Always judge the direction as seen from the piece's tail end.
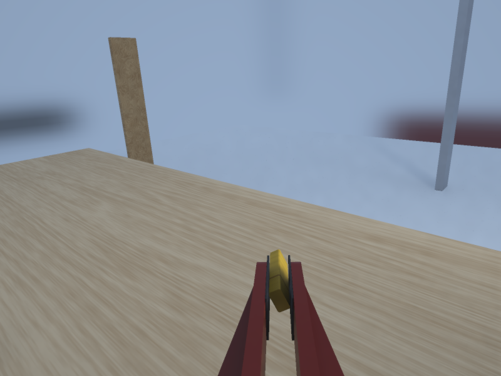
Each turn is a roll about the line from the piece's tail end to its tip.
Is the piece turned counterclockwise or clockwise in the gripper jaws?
Counterclockwise
